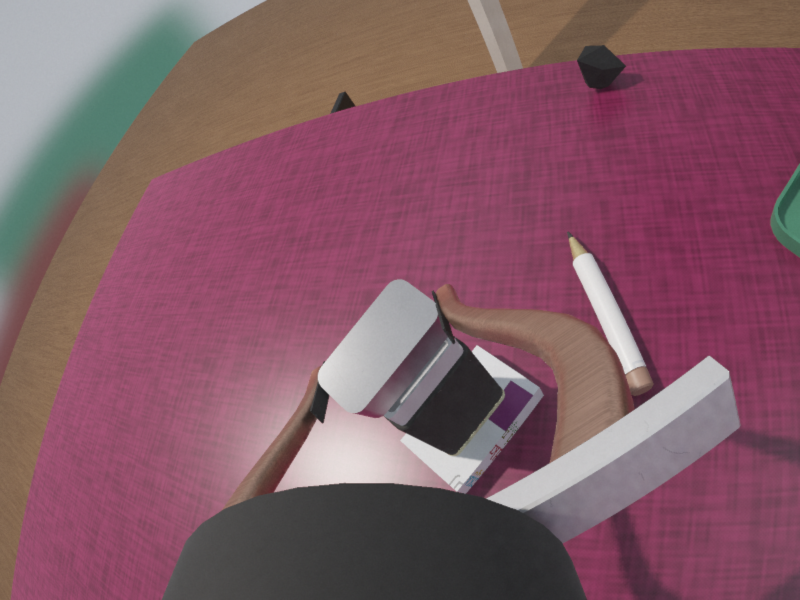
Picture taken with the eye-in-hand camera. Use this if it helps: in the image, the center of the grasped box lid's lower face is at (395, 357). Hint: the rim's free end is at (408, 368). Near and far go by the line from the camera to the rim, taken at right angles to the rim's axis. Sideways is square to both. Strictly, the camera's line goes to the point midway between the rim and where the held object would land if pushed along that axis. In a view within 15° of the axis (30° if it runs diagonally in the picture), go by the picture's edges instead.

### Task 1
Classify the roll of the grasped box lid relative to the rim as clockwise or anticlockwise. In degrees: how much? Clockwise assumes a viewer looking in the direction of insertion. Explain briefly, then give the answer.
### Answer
Across its leading end, its midline runs from (357, 404) to (434, 309)
Matched to the rim, that would run from (358, 406) to (433, 308)
So it's rolled about 2° clockwise
Final answer: 2° clockwise

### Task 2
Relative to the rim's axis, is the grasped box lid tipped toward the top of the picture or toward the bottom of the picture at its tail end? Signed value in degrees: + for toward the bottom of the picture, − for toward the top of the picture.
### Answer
+3

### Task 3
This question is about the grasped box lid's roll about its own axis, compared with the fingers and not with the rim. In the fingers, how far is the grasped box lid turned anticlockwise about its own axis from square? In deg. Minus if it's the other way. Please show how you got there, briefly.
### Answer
Across its leading end, its midline runs from (357, 404) to (434, 309)
Square in the fingers, that would run from (345, 387) to (449, 325)
So it's rolled about 21° anticlockwise
Final answer: +21

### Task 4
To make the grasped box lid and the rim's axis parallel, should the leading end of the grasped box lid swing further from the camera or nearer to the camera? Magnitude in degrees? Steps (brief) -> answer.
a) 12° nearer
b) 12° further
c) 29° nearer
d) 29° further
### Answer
Leading end at (395, 357)
10 mm back along its center line: (386, 351)
If it were straight, that would be at (383, 347)
The difference has a component of 4.7 px nearer to the camera
At about 2.33 px/mm, that's 4.7 / 2.33 = 2.0 mm
Its tail end leans asin(2.0 / 10) = 12° that way, so its leading end points further from the camera
Final answer: a

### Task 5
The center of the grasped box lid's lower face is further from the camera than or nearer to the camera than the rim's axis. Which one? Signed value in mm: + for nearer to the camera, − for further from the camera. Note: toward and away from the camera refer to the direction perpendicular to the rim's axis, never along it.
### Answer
+0.3

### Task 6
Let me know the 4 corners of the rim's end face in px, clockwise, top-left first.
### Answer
(426, 318), (456, 338), (389, 420), (363, 396)

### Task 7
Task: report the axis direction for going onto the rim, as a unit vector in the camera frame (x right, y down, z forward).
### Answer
[0.43, 0.46, 0.78]

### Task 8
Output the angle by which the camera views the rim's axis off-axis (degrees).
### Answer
32

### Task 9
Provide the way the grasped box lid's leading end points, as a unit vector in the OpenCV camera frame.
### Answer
[0.32, 0.32, 0.89]

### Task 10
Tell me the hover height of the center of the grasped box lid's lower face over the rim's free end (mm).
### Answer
11.9
